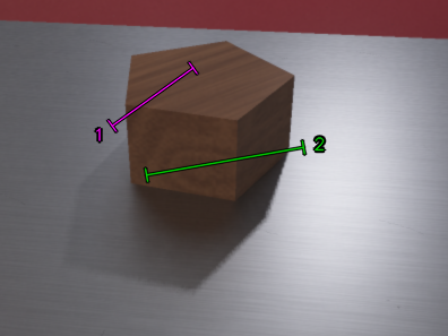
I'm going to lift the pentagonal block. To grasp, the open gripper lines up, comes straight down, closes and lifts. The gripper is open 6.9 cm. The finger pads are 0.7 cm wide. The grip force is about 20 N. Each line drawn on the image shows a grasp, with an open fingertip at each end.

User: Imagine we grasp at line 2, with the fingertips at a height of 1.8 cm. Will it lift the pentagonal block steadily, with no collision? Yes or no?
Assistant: No
